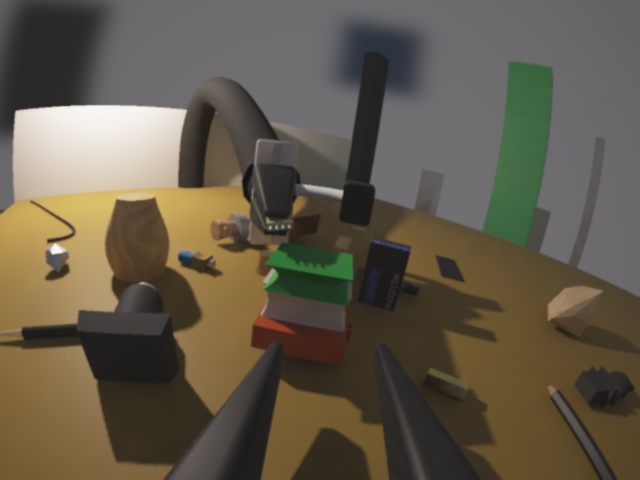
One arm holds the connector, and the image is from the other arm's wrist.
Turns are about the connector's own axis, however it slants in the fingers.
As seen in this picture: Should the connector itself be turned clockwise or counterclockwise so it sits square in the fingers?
clockwise
